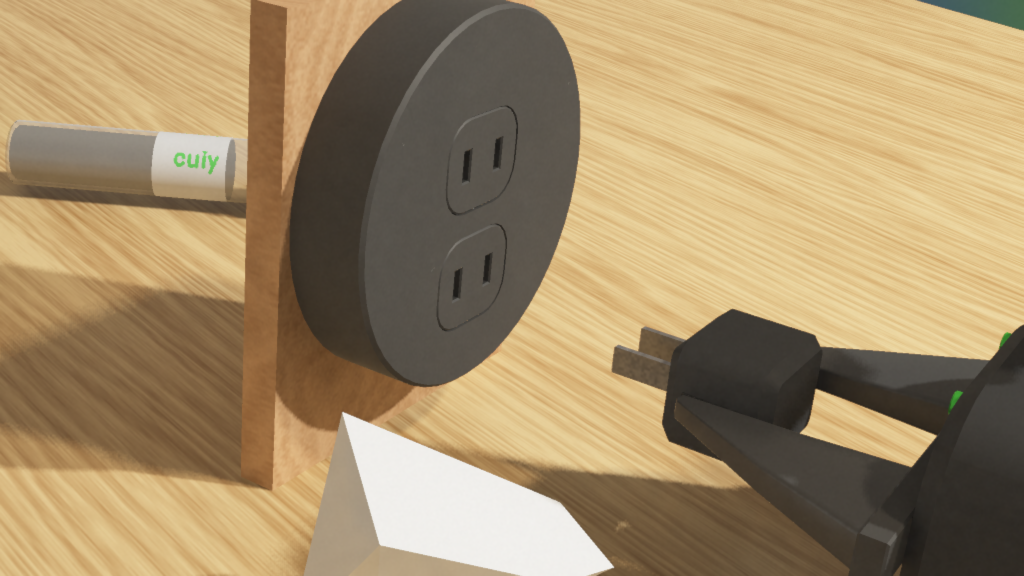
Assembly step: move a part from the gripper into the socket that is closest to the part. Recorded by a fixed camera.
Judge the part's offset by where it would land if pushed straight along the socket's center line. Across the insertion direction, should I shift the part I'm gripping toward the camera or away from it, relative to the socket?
I should shift it toward the camera.
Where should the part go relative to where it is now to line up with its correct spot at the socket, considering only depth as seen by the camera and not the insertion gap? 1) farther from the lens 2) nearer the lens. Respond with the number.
2
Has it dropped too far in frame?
Yes
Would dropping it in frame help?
No
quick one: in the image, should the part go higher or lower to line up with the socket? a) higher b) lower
a
